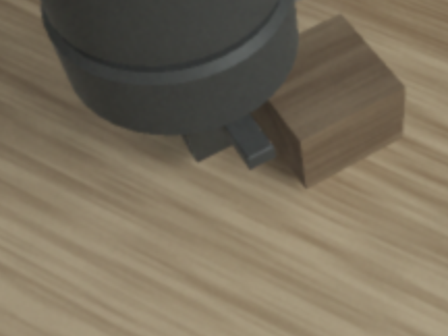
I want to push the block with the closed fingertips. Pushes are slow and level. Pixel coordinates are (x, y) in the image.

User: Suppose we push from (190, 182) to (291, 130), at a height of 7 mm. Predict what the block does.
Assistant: It slides along with almost no turn.
